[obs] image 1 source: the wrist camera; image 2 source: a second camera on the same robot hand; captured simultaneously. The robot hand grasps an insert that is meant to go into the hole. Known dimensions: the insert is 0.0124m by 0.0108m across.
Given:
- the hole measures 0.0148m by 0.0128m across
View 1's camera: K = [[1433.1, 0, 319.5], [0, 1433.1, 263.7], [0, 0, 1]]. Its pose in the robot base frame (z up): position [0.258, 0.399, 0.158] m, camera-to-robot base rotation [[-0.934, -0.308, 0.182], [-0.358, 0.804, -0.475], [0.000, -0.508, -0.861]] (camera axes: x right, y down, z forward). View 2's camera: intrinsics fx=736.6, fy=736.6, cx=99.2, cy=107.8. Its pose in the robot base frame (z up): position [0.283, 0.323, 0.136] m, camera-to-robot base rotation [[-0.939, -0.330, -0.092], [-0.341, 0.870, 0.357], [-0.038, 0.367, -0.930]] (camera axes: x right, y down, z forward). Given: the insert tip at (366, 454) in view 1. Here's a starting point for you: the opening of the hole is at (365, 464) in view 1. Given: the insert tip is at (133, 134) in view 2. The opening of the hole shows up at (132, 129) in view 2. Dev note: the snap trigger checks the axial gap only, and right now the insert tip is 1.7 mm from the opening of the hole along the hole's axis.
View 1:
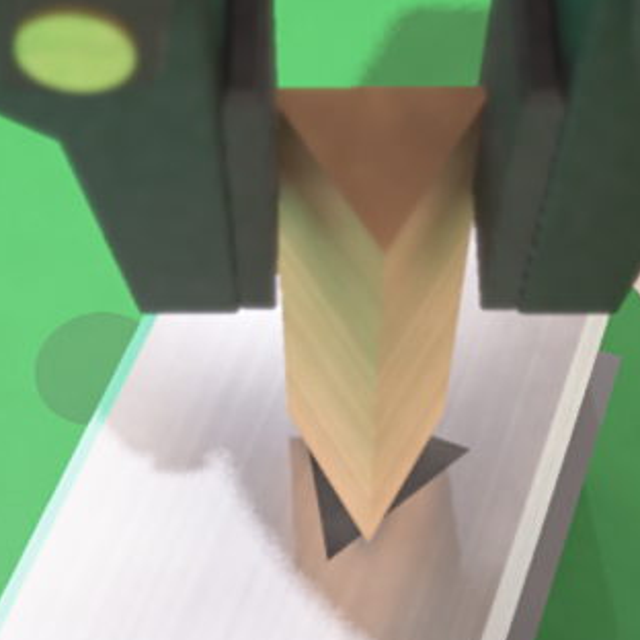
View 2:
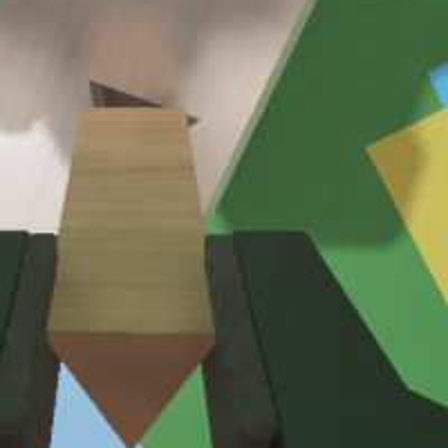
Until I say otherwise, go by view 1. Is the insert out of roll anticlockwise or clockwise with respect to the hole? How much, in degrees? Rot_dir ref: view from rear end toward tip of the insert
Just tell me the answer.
21 degrees anticlockwise
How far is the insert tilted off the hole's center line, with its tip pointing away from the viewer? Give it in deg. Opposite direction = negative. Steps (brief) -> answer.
If it were straight, the insert would be seen about 23° from end-on
It's seen about 23° from end-on
Its rear end leans 23 - 23 = 0°
Answer: 0
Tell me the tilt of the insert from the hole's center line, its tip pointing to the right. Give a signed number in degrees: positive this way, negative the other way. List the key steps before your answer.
Tip at (366, 454)
30 mm back along its center line: (375, 257)
If it were straight, that would be at (380, 259)
The difference has a component of 4.7 px to the left
At about 16.59 px/mm, that's 4.7 / 16.59 = 0.3 mm
Its rear end leans asin(0.3 / 30) = 1° that way, so its tip points to the right
Answer: +1
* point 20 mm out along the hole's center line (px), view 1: (373, 349)
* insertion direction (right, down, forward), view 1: [0.00, 0.51, 0.86]
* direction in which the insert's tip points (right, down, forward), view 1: [0.01, 0.51, 0.86]
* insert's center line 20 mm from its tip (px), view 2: (132, 216)
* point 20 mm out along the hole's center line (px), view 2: (133, 208)
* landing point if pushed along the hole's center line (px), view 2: (132, 128)
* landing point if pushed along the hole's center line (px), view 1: (365, 463)
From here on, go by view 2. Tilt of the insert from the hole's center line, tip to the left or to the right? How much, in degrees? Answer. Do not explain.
1 degree right
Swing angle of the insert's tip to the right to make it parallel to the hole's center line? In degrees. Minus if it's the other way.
-1
